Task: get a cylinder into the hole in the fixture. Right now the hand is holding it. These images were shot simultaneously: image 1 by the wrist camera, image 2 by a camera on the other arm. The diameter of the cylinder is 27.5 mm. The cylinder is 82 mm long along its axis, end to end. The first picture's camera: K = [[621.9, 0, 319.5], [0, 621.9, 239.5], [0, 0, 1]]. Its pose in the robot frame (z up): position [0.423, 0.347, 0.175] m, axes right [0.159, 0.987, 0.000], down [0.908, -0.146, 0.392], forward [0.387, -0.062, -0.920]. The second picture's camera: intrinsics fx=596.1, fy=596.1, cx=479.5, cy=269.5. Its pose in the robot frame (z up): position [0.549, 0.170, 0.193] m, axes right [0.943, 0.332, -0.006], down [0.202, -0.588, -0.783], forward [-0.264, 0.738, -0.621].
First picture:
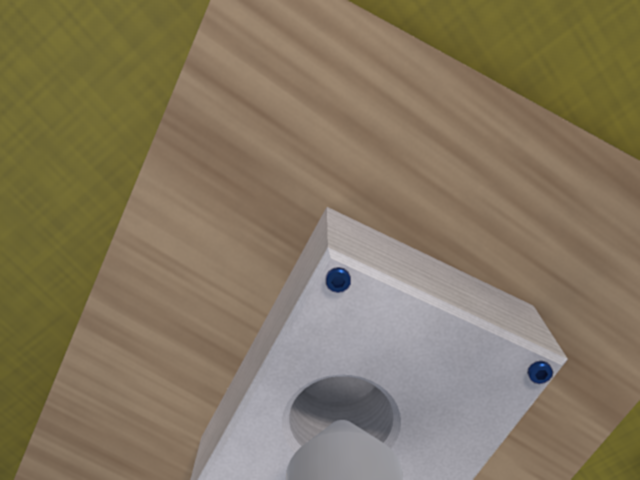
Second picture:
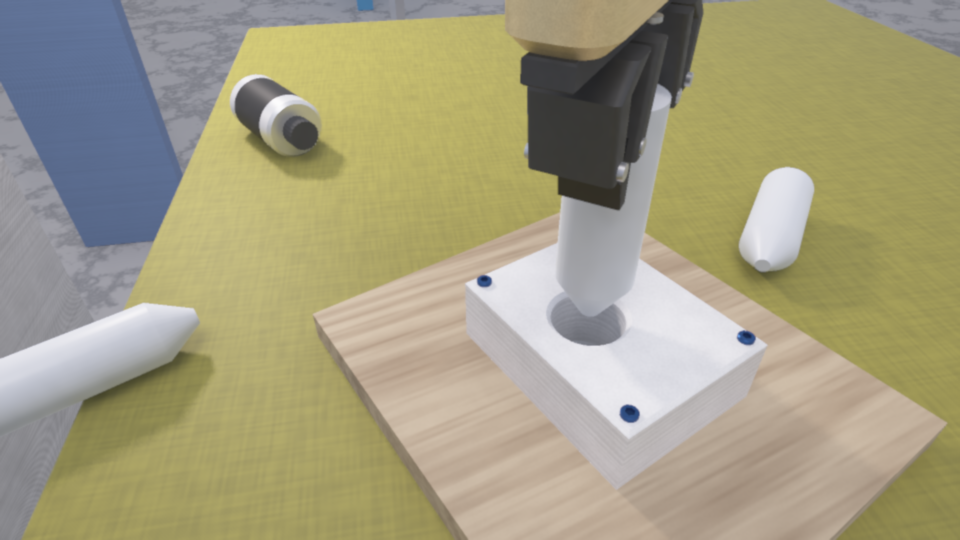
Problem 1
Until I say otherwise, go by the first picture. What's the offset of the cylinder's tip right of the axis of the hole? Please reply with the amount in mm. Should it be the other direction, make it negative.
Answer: 0.0
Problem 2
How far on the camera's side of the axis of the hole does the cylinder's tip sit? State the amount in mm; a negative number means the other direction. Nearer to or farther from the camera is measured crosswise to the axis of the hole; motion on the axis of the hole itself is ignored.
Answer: 0.1
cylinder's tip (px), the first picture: (341, 431)
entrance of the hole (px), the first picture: (341, 424)
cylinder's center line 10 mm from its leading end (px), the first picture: (343, 458)
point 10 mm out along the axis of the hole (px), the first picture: (342, 451)
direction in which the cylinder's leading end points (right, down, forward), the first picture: [0.00, -0.39, 0.92]
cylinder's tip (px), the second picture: (589, 310)
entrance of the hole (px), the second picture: (588, 315)
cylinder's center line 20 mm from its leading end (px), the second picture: (595, 267)
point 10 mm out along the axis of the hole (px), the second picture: (591, 295)
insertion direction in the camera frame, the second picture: [0.01, 0.78, 0.62]
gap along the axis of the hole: 2.7 mm
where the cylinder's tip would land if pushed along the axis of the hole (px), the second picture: (588, 315)
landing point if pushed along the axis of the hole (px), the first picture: (341, 424)
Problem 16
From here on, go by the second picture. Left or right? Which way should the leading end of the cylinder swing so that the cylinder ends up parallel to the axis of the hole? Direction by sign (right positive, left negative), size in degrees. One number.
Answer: 0
